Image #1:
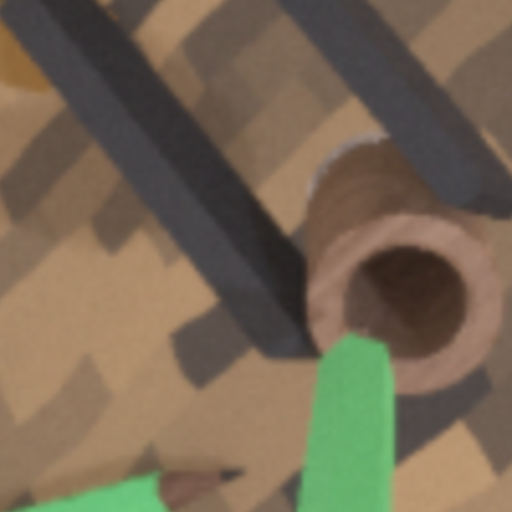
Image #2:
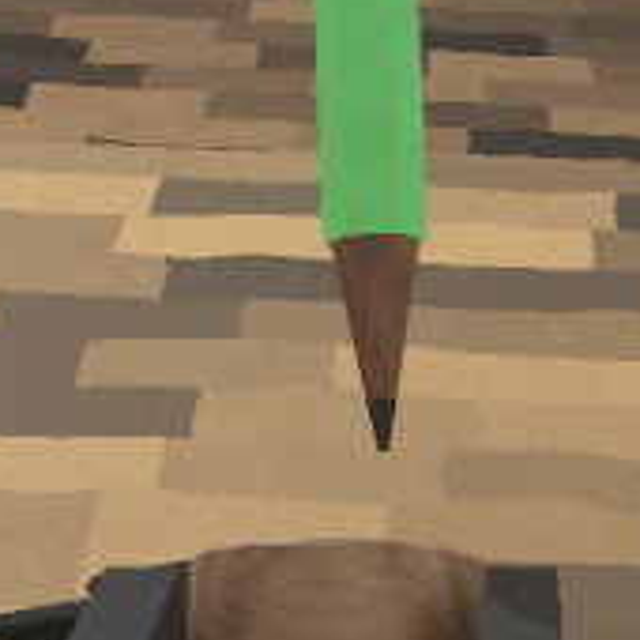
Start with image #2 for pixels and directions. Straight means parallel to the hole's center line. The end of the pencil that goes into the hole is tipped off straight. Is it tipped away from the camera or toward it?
away
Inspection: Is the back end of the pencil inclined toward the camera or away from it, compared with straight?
The back end is inclined 7.0° toward the camera.
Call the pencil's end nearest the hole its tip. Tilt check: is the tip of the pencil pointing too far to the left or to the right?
right
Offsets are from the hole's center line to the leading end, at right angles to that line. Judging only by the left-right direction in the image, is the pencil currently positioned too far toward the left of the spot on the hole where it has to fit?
No
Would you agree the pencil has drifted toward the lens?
Yes
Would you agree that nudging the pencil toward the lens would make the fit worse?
Yes
